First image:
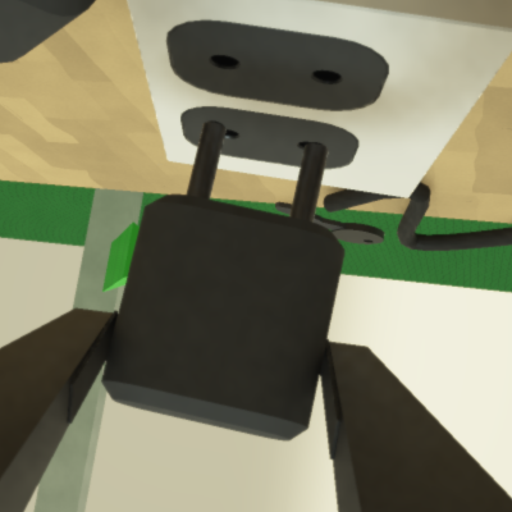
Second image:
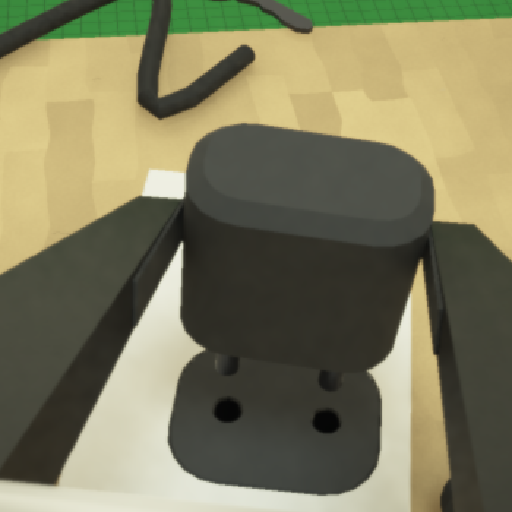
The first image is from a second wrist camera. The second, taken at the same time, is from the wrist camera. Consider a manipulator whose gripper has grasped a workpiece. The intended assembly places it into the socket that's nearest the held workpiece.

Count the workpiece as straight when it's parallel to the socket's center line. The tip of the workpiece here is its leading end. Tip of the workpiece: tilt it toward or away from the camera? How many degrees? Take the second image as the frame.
Toward, 2.9°

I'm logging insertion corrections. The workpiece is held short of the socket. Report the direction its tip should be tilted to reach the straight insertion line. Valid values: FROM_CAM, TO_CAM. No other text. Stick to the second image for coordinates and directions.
TO_CAM

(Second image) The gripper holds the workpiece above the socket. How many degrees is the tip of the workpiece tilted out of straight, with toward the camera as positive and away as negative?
-2.9°

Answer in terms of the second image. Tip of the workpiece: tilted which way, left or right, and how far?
3.0° to the left

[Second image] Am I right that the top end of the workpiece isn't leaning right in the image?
No

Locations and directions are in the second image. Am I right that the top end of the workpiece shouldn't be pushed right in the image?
Yes
